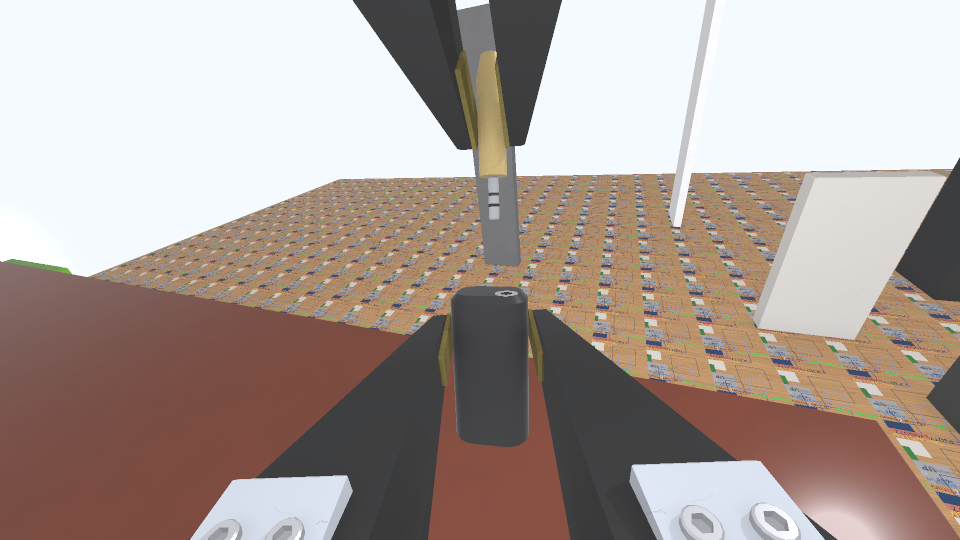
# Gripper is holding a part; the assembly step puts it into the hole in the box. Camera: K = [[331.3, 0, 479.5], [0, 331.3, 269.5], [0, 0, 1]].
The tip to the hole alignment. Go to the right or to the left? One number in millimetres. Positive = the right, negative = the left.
3.4
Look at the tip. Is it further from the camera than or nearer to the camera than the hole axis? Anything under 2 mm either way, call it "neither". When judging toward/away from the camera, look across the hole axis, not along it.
further
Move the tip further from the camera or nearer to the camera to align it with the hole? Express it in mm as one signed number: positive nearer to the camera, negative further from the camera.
4.2
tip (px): (494, 219)
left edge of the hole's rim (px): (500, 293)
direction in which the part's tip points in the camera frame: [0.03, 0.99, 0.13]
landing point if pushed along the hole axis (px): (496, 290)
